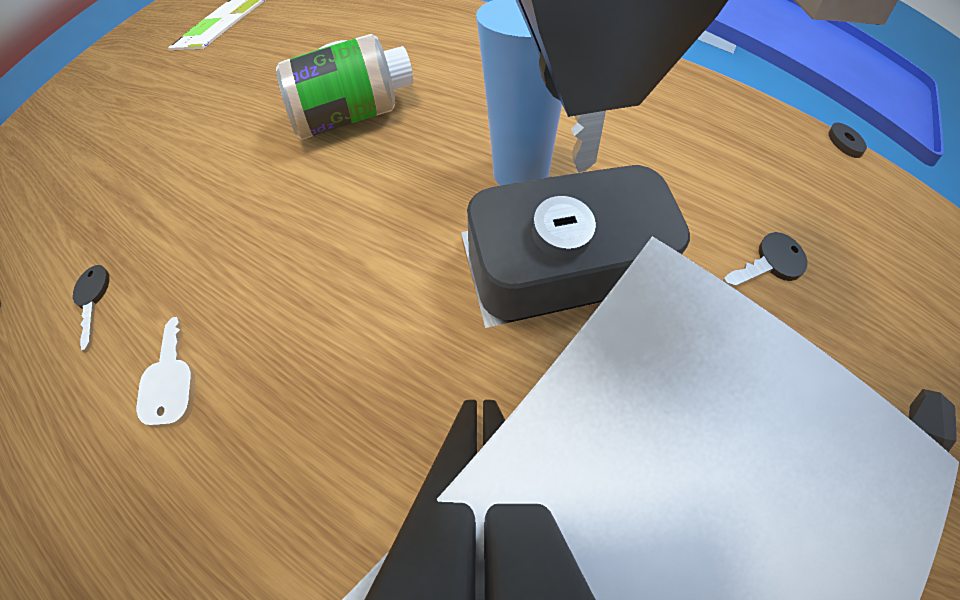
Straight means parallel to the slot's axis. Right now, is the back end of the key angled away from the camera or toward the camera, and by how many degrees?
Toward the camera, 3 degrees
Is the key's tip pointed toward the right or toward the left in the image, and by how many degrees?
Toward the right, 4°
